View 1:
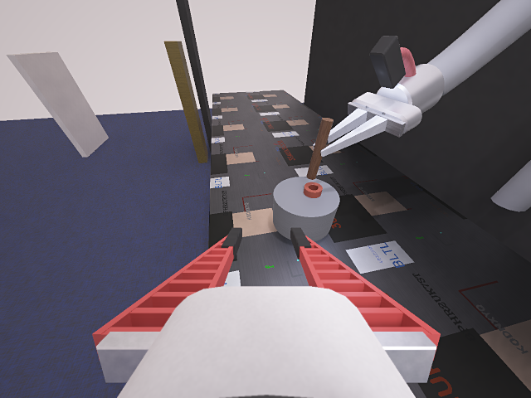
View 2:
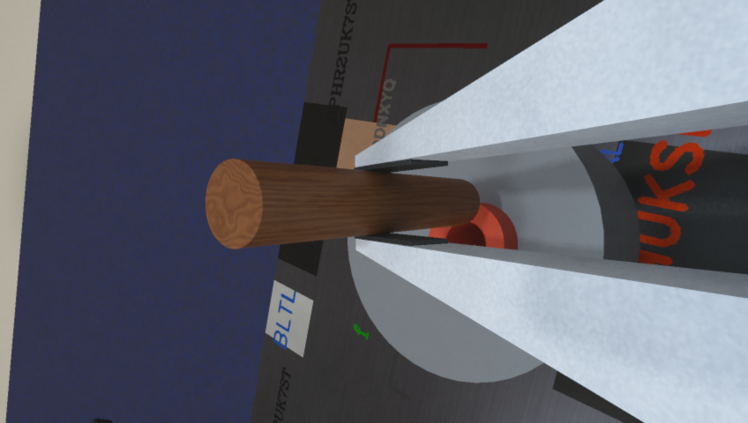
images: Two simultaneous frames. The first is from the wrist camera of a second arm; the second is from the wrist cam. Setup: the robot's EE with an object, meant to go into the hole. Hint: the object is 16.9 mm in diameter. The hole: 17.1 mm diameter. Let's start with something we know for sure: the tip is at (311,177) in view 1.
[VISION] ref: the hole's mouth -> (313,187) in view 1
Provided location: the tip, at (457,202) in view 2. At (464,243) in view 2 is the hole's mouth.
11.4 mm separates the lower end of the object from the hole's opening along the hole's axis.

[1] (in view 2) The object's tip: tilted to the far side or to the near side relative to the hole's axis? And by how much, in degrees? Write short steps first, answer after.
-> Tip at (457,202)
50 mm back along its center line: (379,202)
If it were straight, that would be at (369,195)
The difference has a component of 10.1 px to the near side
At about 2.8 px/mm, that's 10.1 / 2.8 = 3.6 mm
Its tail end leans asin(3.6 / 50) = 4° that way, so its tip points to the far side
So: Far side, 4°
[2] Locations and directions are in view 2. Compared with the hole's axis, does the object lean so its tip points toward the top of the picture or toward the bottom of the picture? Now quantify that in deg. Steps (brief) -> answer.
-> Tip at (457,202)
50 mm back along its center line: (379,202)
If it were straight, that would be at (369,195)
The difference has a component of 7.9 px toward the bottom of the picture
At about 3.62 px/mm, that's 7.9 / 3.62 = 2.2 mm
Its tail end leans asin(2.2 / 50) = 3° that way, so its tip points toward the top of the picture
So: Up, 3°
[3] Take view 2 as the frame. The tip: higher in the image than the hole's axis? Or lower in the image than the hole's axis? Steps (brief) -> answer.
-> Tip at (457,202), hole at (464,243)
Gap along the axis ≈ 11.4 mm
Pushed straight in, it lands at (472,203)
Its miss has a component of 40.0 px toward the top of the picture
Scale that way ≈ 2.6 px/mm
Offset = 40.0 / 2.6 = 15.4 mm
So: Higher
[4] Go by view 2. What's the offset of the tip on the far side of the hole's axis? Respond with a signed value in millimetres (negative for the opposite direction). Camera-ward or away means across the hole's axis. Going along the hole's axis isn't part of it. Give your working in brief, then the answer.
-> View 2: tip at (457,202), hole at (464,243)
View 1: tip at (311,177), hole at (313,187)
Let g be the gap along the axis, d the offset away from view 2's camera, and s the offset downward in view 2
s ≈ -15.4 mm
In view 2 it looks 1.0 mm out along the axis: 0.47 g + 0.88 d + 0.08 s = 1.0
In view 1 it looks 17.2 mm out along the axis: 0.83 g - 0.38 d - 0.41 s = 17.2
Solving: g = 11.5 mm, d = -3.6 mm
So: -3.6
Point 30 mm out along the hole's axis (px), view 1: (316,172)
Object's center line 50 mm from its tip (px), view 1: (318,151)
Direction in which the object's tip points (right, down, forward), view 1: [-0.08, 0.72, 0.69]
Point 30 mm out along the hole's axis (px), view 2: (420,246)
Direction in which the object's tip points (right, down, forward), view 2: [0.58, -0.03, 0.81]
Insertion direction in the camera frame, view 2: [0.64, 0.01, 0.77]
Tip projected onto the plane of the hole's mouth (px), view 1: (310,182)
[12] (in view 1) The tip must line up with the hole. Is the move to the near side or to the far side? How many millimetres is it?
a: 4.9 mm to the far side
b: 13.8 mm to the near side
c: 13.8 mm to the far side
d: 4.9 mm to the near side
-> b
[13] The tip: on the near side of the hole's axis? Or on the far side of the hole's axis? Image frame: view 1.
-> Far side
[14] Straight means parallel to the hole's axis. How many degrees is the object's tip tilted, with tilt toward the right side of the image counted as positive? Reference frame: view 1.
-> -5°
